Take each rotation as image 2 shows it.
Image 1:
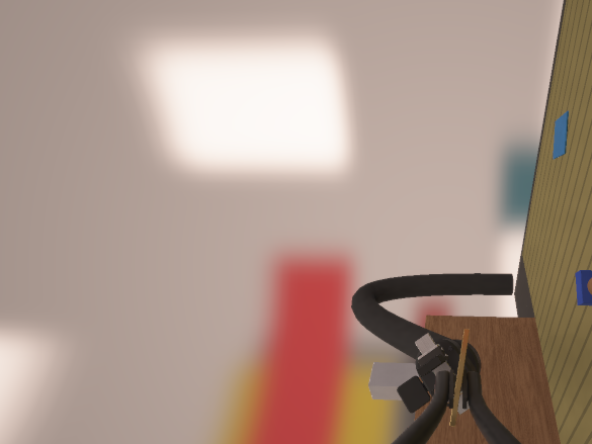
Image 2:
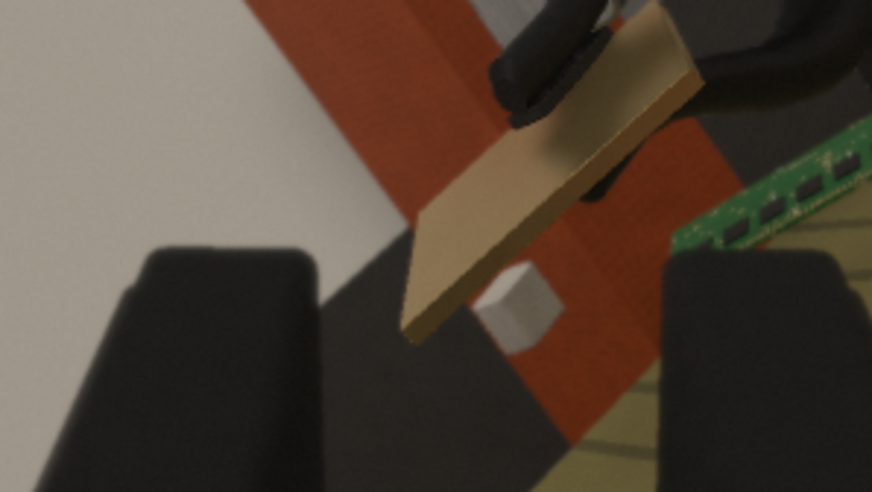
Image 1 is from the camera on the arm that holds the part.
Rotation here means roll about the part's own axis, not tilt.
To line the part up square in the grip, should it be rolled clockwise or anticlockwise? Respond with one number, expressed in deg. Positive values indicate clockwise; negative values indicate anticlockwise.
8
